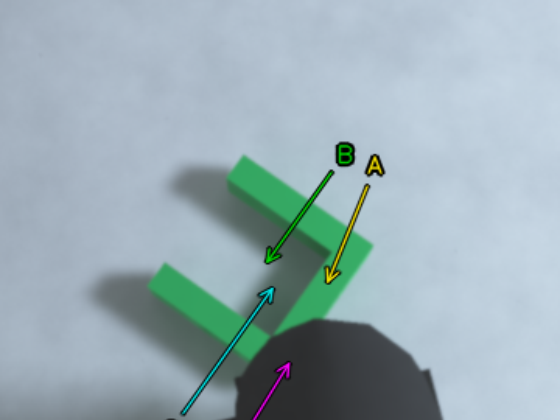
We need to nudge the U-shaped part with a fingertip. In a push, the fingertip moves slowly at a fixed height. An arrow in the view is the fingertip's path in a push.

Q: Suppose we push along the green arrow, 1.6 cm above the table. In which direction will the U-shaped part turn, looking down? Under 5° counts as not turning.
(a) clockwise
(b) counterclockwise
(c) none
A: b

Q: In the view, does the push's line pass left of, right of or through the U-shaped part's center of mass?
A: Left of it

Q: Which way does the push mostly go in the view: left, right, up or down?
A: down
